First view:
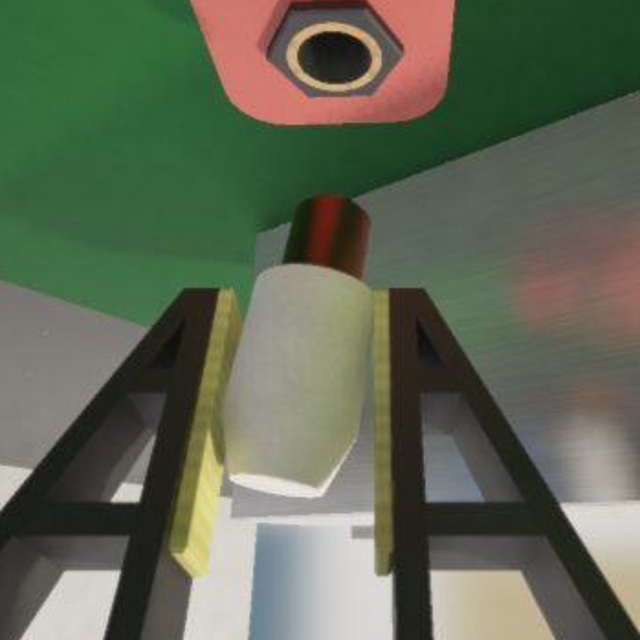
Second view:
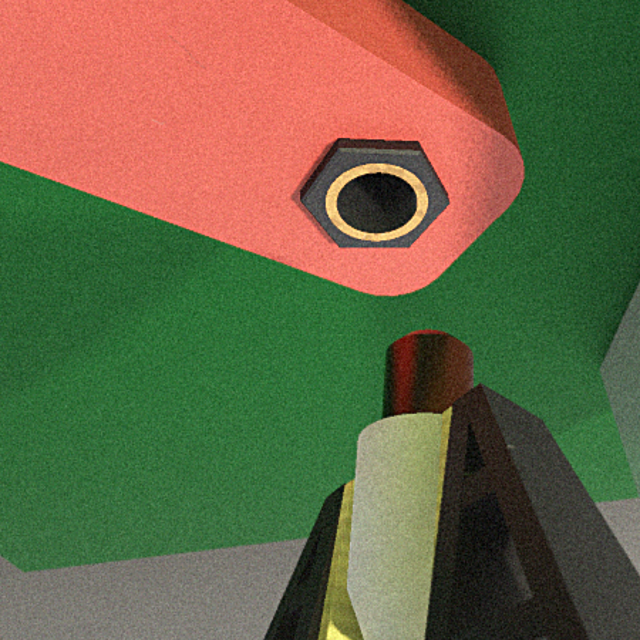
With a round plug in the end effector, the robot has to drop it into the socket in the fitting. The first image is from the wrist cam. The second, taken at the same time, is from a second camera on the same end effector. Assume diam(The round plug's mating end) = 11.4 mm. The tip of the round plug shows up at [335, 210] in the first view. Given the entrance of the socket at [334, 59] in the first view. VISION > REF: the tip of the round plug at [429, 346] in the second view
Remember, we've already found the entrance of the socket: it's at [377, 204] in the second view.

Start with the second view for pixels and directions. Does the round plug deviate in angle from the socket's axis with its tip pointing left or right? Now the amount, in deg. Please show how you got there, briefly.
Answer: Tip at [429, 346]
30 mm back along its center line: [424, 575]
If it were straight, that would be at [466, 567]
The difference has a component of 42.9 px left
At about 9.13 px/mm, that's 42.9 / 9.13 = 4.7 mm
Its rear end leans asin(4.7 / 30) = 9° that way, so its tip points right
So: right, 9 deg
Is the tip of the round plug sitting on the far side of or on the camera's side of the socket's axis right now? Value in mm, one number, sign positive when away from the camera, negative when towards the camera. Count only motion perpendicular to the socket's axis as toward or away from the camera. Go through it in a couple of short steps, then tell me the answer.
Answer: The second view: tip at [429, 346], socket at [377, 204]
The first view: tip at [335, 210], socket at [334, 59]
Let g be the gap along the axis, d the offset away from the second view's camera, and s the offset to the right in the second view
s ≈ 4.2 mm
In the second view it looks 18.4 mm out along the axis: 0.68 g + 0.73 d - 0.02 s = 18.4
In the first view it looks 1.0 mm across the axis (right is positive): -0.68 d + 0.73 s = 1.0
Solving: g = 23.9 mm, d = 3.0 mm
So: 3.0
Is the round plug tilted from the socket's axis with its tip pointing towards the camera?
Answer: yes
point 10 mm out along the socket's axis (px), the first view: [332, 110]
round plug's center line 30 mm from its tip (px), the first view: [291, 413]
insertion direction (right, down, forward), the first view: [0.00, -0.90, 0.44]
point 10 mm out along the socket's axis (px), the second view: [384, 255]
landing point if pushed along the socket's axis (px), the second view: [408, 216]
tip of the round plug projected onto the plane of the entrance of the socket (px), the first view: [340, 81]
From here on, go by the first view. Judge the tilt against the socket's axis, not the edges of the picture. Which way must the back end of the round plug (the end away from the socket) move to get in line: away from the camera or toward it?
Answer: Away from the camera
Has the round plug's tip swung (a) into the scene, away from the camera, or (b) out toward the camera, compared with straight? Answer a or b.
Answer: a
